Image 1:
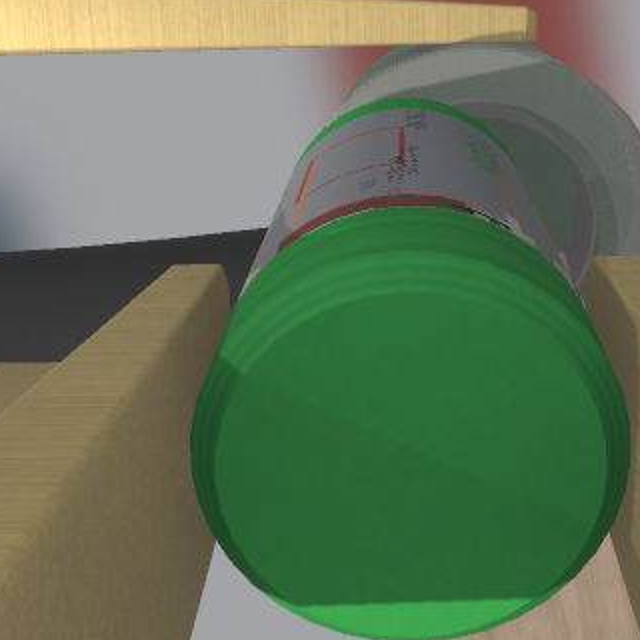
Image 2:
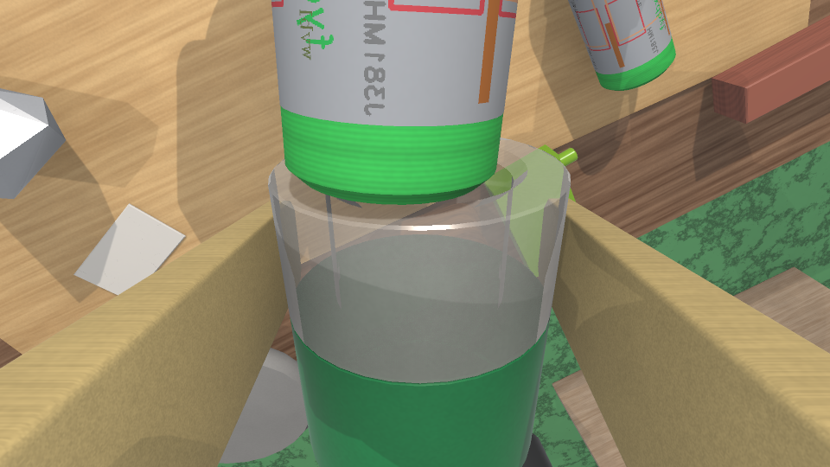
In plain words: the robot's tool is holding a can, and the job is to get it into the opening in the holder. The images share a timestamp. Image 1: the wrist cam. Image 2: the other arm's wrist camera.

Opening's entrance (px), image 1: [478, 244]
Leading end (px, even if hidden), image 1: [406, 217]
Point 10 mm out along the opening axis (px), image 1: [481, 264]
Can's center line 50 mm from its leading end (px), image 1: [409, 381]
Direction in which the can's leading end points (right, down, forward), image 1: [-0.01, -0.38, 0.93]
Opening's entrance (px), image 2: [418, 164]
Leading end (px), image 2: [391, 172]
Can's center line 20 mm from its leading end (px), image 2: [395, 21]
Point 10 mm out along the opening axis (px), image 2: [418, 102]
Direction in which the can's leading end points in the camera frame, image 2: [-0.04, 0.90, 0.43]
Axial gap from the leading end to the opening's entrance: 0.17 cm
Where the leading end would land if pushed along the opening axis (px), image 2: [392, 183]
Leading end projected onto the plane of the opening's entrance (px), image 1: [406, 214]
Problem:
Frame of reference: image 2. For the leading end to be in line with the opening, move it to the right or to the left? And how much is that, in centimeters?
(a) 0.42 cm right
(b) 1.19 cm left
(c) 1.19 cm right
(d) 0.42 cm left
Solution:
a
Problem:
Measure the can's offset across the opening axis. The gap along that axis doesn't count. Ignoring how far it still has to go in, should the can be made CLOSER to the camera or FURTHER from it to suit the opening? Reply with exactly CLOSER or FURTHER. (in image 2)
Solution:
FURTHER
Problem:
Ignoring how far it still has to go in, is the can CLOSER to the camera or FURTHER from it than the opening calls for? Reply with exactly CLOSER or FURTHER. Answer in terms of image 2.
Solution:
CLOSER
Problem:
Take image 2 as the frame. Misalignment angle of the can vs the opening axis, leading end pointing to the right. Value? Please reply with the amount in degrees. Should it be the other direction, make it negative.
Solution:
-3
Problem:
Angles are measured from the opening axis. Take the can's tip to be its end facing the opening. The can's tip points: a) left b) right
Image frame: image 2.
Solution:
a
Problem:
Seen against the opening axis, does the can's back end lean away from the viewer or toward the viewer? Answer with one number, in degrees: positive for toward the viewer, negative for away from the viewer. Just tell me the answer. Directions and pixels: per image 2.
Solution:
-1
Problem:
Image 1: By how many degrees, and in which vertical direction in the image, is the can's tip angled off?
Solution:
3° up
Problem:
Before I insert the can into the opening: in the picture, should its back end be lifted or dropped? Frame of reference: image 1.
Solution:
Lifted
